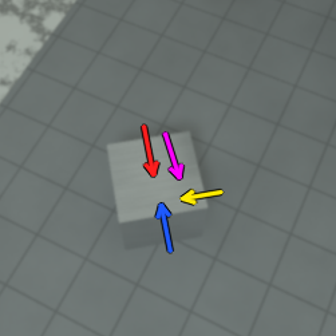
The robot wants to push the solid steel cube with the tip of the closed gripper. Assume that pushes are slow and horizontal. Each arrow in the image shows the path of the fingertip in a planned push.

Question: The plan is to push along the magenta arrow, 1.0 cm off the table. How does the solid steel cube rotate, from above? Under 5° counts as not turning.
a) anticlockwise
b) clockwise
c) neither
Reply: b
